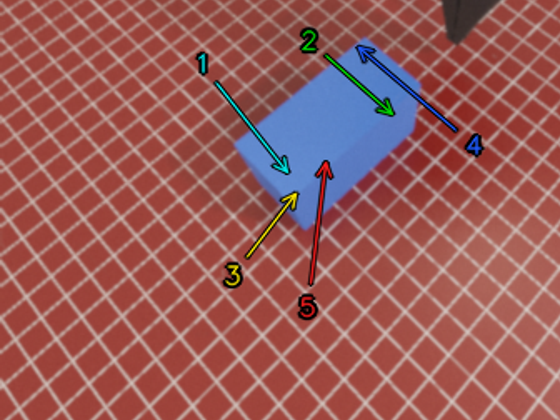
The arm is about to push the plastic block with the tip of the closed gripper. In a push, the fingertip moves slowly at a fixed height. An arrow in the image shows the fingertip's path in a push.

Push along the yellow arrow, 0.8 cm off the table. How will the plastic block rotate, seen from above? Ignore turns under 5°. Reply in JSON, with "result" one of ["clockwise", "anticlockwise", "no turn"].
{"result": "no turn"}
